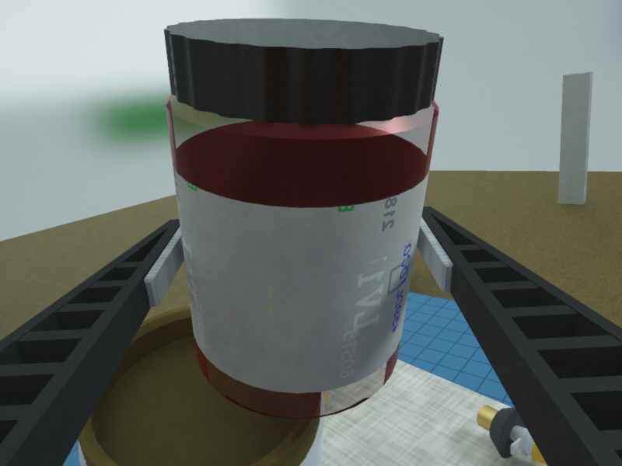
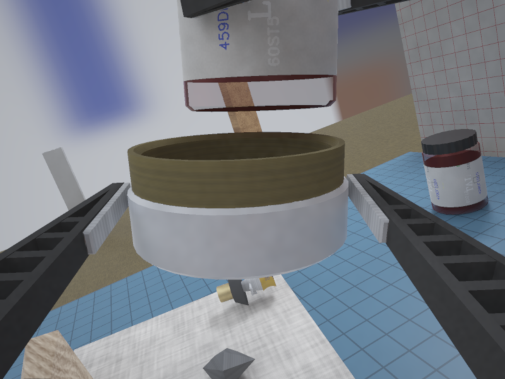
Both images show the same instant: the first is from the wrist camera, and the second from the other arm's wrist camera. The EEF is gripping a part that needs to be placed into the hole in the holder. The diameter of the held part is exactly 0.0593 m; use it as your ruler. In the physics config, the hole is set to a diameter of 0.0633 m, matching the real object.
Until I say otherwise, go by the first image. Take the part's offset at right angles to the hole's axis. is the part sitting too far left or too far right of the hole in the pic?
too far right

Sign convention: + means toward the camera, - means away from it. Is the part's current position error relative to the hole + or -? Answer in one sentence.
The error is -.

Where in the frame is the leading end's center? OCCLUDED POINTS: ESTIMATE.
(297, 340)

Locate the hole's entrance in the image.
(204, 376)

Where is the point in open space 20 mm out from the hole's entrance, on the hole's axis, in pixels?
(198, 325)

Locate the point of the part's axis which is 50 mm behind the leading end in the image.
(301, 187)

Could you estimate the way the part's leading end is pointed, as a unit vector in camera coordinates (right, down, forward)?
[-0.03, 0.87, 0.49]

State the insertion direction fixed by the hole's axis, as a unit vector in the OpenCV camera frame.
[-0.03, 0.87, 0.49]

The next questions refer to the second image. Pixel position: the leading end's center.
(260, 107)

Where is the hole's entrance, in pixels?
(237, 142)

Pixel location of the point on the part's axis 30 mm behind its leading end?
(258, 27)

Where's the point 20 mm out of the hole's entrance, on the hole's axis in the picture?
(234, 81)

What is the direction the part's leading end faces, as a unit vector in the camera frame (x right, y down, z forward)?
[0.03, 0.97, 0.25]

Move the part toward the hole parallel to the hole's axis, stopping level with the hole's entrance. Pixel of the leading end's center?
(261, 133)

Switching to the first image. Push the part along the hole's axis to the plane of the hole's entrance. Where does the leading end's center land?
(297, 364)
